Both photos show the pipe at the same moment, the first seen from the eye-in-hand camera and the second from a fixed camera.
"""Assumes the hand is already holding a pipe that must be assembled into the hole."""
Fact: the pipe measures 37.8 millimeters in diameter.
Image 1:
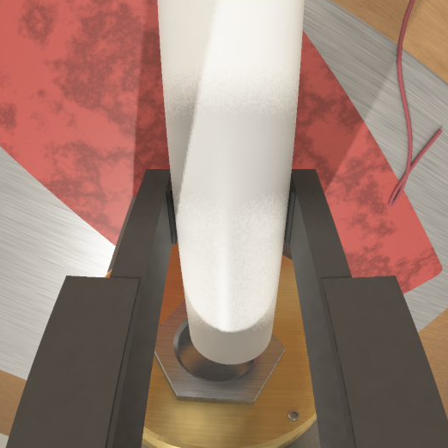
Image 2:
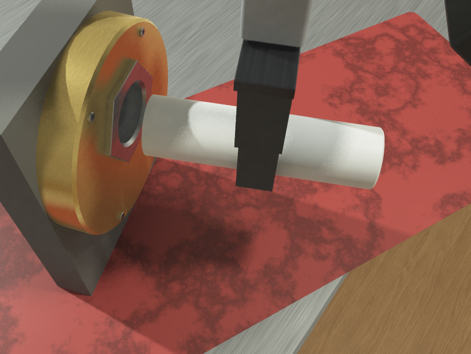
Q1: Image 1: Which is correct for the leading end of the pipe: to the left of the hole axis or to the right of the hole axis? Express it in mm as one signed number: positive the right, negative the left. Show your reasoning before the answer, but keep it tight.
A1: Tip at (230, 329), hole at (217, 344)
Gap along the axis ≈ 13.2 mm
Pushed straight in, it lands at (227, 344)
Its miss has a component of 9.7 px to the right
Scale that way ≈ 2.06 px/mm
Offset = 9.7 / 2.06 = 4.7 mm
Answer: 4.7

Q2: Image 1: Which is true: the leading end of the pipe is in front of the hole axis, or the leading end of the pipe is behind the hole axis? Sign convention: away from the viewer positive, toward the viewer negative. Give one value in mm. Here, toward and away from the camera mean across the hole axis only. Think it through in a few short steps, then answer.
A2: Image 1: tip at (230, 329), hole at (217, 344)
Image 2: tip at (150, 125), hole at (133, 113)
Let g be the gap along the axis, d the offset away from image 1's camera, and s the offset to the right in image 1
s ≈ 4.7 mm
In image 1 it looks 8.1 mm out along the axis: 0.54 g + 0.84 d - 0.02 s = 8.1
In image 2 it looks 11.5 mm out along the axis: 0.94 g + 0.24 d - 0.25 s = 11.5
Solving: g = 13.2 mm, d = 1.3 mm
Answer: 1.3
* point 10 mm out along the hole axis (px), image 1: (219, 333)
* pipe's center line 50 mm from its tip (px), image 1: (230, 251)
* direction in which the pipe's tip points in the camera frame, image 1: [0.00, 0.81, 0.58]
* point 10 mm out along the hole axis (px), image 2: (148, 117)
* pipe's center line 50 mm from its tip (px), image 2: (229, 137)
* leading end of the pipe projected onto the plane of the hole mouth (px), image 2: (130, 120)

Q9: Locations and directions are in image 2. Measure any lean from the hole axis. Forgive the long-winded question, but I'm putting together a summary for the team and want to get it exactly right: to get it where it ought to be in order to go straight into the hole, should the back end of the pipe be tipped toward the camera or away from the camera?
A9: Toward

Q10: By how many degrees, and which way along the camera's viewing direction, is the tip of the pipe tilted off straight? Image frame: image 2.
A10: 5° toward the camera

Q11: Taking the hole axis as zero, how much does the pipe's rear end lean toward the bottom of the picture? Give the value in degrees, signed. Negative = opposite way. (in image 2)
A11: -6

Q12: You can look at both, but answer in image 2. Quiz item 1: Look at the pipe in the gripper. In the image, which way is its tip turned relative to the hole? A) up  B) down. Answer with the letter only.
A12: B
